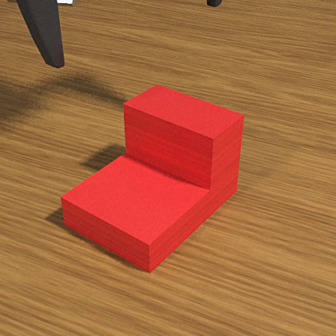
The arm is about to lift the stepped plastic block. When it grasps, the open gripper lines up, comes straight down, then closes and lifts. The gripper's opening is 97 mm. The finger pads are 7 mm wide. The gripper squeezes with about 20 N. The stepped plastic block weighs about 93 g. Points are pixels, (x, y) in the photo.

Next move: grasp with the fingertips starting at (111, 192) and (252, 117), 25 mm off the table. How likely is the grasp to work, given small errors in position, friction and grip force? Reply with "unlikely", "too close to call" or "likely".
likely
